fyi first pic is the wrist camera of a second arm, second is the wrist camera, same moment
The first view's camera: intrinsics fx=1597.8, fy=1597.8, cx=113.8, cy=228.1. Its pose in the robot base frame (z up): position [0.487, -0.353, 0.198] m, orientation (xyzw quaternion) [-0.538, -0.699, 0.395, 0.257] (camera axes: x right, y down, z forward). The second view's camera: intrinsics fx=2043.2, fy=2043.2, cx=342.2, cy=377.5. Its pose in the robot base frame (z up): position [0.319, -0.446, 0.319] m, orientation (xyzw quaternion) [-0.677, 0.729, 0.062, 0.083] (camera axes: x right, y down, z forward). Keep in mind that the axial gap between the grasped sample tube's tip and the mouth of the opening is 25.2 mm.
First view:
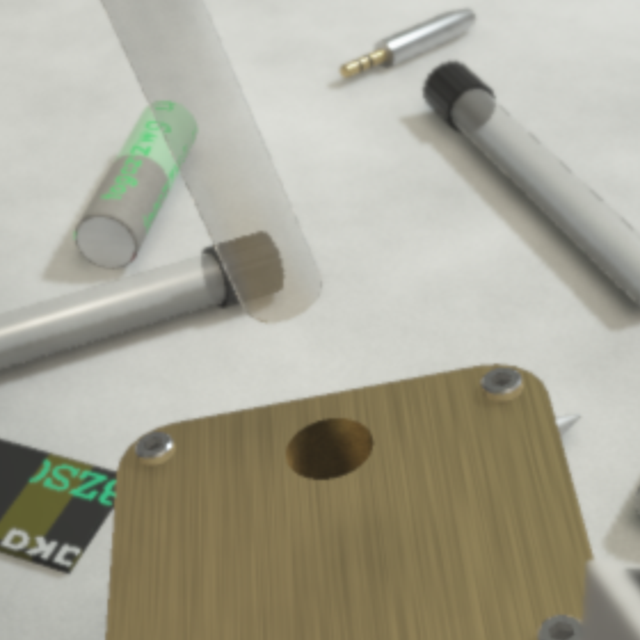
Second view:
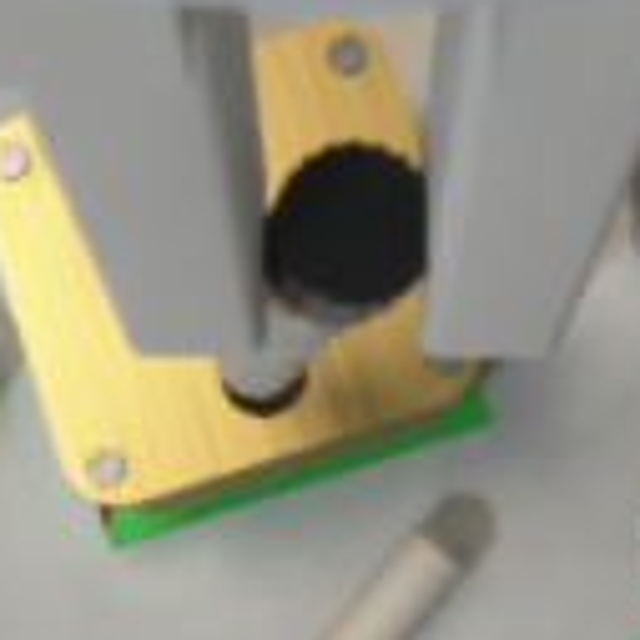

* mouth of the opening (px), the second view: (263, 374)
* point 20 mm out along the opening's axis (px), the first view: (295, 330)
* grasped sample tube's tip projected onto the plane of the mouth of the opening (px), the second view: (264, 374)
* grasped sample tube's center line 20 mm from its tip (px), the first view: (226, 166)
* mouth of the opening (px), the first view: (329, 448)
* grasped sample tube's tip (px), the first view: (285, 298)
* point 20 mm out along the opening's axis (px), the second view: (257, 359)
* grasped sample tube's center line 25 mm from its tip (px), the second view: (276, 329)

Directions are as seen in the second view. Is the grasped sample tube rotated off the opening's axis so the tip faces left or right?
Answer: left

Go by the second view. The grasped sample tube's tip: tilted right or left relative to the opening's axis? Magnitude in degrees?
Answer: 7 degrees left
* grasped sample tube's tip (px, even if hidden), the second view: (256, 354)

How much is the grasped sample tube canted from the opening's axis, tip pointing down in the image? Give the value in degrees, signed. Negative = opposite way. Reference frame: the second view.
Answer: 1
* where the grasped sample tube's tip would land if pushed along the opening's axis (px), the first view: (327, 448)

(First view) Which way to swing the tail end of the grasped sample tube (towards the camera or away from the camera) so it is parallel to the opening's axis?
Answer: towards
